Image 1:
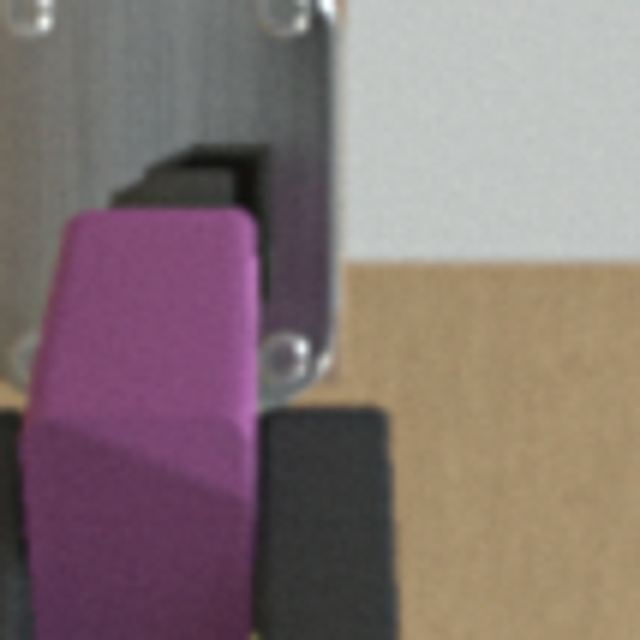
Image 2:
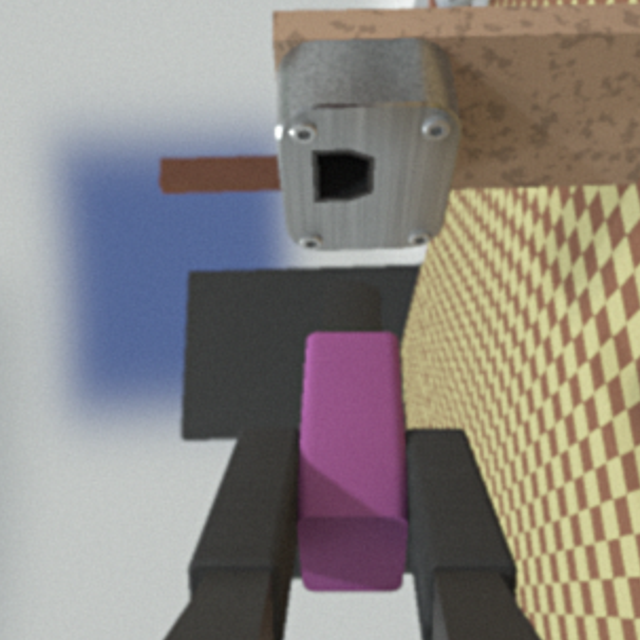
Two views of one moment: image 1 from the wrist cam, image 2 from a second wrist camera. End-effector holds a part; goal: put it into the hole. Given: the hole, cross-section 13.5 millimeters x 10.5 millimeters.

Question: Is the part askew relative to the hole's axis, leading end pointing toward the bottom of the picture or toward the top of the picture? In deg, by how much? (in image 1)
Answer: Up, 18 degrees
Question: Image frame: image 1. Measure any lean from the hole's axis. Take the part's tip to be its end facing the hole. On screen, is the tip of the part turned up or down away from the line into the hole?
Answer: up
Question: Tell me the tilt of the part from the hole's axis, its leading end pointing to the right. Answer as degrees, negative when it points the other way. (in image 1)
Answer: -3
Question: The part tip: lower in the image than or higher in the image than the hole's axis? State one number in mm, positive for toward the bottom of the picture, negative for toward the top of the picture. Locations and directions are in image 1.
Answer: -0.8
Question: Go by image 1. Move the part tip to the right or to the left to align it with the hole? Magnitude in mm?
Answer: Right, 0.4 mm
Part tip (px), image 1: x=172, y=242
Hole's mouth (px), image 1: x=207, y=223
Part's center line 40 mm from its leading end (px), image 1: x=147, y=472
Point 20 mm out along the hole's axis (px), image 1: x=189, y=240
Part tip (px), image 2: x=352, y=307
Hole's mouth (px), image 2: x=343, y=176
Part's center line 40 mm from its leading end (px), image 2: x=352, y=492
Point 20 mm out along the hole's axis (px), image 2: x=347, y=255
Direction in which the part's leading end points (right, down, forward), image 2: [0.00, -0.66, 0.75]
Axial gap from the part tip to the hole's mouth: 31.1 mm
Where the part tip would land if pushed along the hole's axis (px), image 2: x=345, y=179
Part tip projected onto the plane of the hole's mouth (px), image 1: x=202, y=215
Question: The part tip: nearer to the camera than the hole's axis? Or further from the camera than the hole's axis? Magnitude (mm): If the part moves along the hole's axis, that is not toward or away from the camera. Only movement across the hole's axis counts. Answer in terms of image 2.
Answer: Further, 0.8 mm
